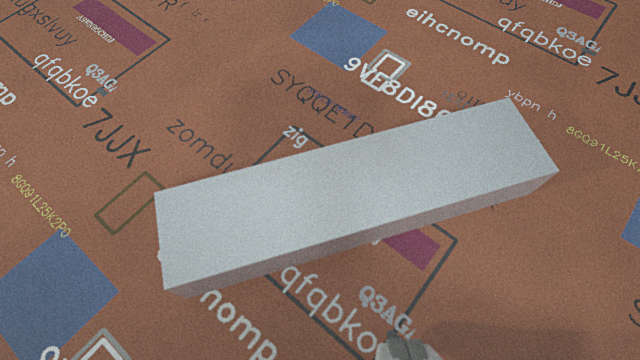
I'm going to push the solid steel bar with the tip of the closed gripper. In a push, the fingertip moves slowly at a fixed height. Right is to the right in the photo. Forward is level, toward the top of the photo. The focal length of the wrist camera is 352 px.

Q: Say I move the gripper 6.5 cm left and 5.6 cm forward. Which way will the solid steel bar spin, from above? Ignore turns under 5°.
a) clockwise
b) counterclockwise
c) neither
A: a

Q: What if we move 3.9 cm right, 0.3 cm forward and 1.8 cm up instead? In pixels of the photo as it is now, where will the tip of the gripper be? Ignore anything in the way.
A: [567, 336]

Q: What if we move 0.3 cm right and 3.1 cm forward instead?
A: [403, 246]

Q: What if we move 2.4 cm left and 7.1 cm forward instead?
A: [323, 146]

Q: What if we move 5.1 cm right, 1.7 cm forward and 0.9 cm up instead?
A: [575, 284]
